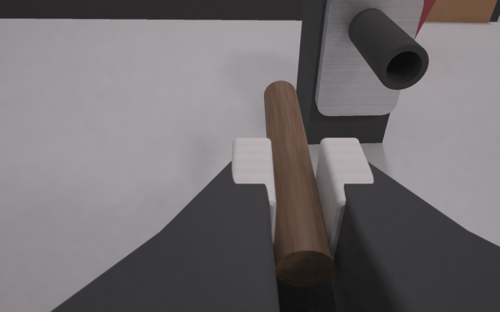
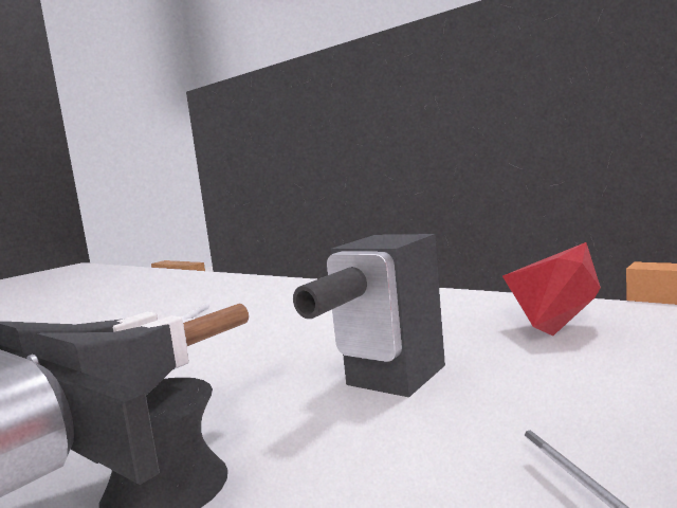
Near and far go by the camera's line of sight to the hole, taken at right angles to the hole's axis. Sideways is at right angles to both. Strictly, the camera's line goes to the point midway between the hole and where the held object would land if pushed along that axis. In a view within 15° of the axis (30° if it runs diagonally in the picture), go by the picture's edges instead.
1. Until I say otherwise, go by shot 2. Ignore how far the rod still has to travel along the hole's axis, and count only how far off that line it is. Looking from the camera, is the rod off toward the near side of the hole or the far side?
Far side
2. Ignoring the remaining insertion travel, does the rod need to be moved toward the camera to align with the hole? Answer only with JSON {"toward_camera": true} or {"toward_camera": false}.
{"toward_camera": true}
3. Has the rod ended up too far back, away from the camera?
Yes
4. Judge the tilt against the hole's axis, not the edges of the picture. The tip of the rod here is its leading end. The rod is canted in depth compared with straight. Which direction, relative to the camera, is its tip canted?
Toward the camera
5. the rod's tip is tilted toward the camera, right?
yes
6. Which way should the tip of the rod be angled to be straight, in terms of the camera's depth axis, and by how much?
Away from the camera, 2°
